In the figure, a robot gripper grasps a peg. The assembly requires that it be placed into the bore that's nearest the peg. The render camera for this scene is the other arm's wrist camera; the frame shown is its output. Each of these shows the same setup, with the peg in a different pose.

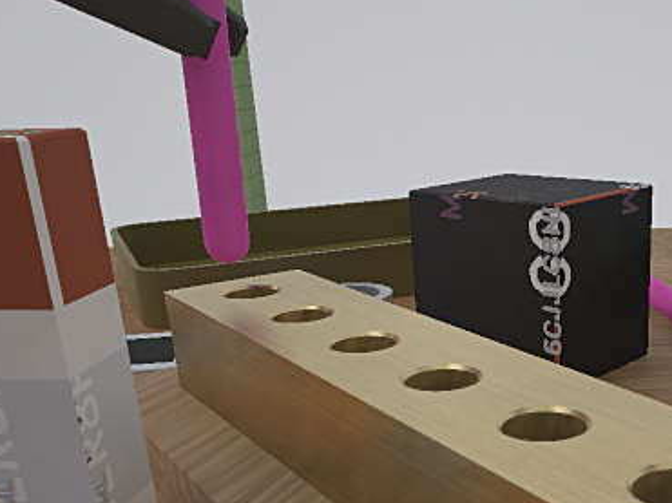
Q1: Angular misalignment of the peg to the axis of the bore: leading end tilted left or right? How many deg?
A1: Left, 1 degree
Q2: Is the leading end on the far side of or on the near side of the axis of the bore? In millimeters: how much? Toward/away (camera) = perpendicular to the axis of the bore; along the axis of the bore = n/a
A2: Far side, 1.8 mm
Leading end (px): (229, 262)
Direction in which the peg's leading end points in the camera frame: [0.00, 0.92, 0.39]

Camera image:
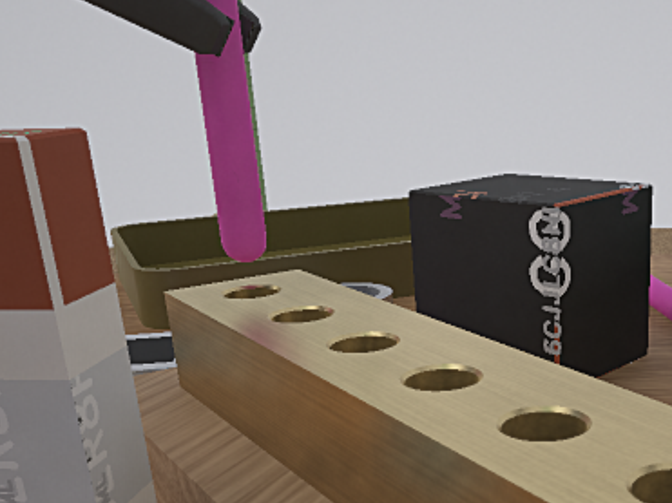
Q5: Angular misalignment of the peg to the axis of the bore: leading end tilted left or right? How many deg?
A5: 0 degrees
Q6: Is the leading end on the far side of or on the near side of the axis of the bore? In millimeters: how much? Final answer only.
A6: 0.0 mm
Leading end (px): (247, 261)
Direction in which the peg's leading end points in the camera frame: [0.03, 0.93, 0.37]

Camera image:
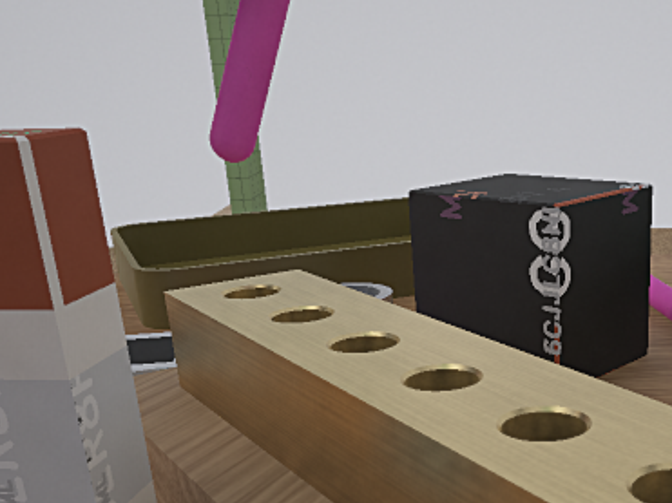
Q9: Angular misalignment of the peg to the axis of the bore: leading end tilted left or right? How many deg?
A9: Left, 20 degrees
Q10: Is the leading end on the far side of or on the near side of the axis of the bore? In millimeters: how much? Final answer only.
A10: Far side, 5.2 mm
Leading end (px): (227, 161)
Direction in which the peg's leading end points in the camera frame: [-0.31, 0.91, 0.27]

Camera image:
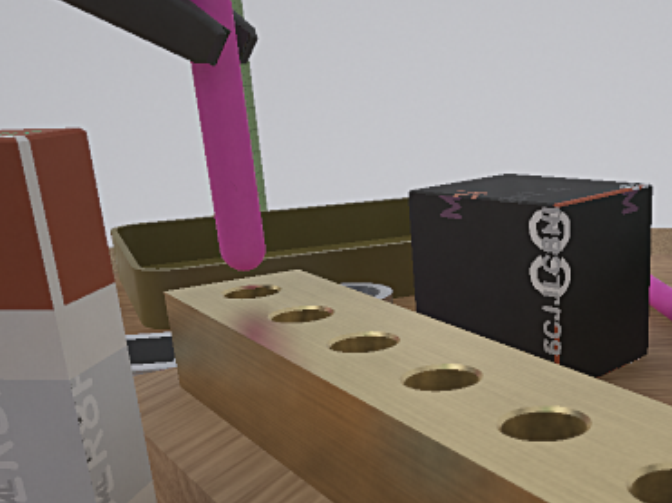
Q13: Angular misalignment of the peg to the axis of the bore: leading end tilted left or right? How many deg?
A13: Right, 1 degree
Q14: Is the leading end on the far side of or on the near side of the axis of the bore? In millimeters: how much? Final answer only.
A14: Far side, 0.2 mm
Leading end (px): (245, 269)
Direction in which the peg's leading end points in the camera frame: [0.03, 0.92, 0.39]

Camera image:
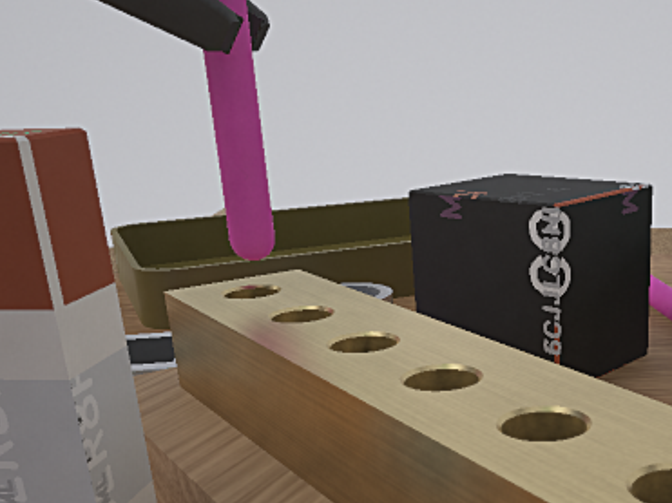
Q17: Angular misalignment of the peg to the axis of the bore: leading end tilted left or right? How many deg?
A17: 0 degrees
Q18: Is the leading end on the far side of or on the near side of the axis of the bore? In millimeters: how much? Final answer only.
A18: Near side, 0.7 mm
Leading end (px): (255, 259)
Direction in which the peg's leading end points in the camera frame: [0.03, 0.93, 0.37]
